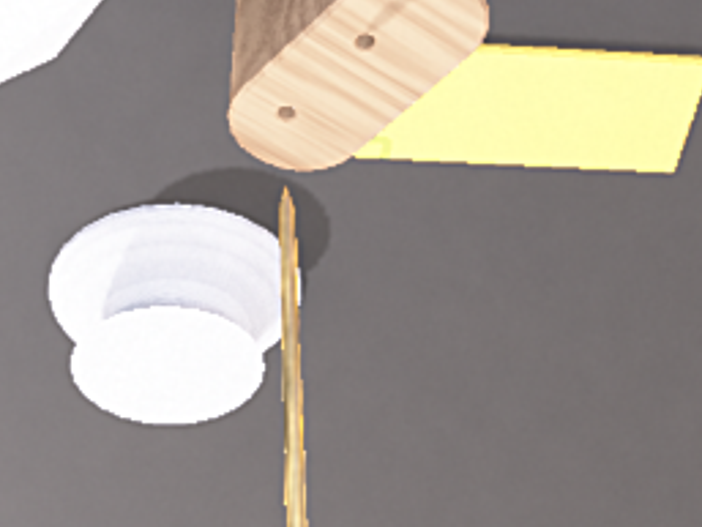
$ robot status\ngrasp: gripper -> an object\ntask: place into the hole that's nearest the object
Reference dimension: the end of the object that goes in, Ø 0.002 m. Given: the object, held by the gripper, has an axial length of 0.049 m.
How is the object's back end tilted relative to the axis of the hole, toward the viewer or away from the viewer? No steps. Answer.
Away
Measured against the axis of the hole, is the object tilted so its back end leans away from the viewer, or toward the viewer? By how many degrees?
Away, 8 degrees
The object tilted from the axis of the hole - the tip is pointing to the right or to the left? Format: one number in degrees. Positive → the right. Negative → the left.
-2
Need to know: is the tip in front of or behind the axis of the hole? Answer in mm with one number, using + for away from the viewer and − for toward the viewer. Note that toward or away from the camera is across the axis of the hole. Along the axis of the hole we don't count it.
0.4
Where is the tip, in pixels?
[285, 187]
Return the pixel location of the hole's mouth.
[286, 114]
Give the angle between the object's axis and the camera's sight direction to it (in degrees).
58 degrees
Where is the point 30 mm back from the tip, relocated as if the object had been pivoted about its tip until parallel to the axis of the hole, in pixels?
[282, 429]
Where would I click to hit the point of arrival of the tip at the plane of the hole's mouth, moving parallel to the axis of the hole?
[286, 116]
